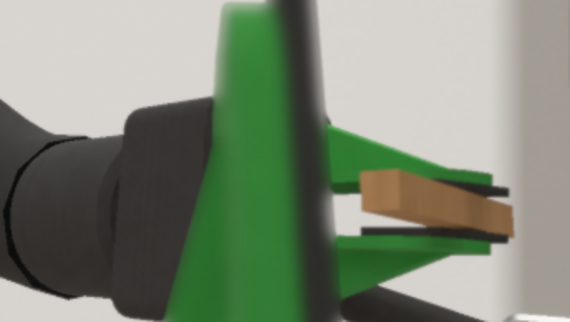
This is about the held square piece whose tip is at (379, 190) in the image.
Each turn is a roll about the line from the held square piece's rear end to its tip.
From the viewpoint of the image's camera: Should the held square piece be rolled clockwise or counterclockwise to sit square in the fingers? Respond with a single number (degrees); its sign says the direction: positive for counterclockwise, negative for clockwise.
-5
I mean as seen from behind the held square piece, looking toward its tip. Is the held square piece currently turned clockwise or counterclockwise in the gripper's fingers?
clockwise
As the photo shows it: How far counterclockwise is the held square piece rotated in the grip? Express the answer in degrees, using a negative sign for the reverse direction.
5
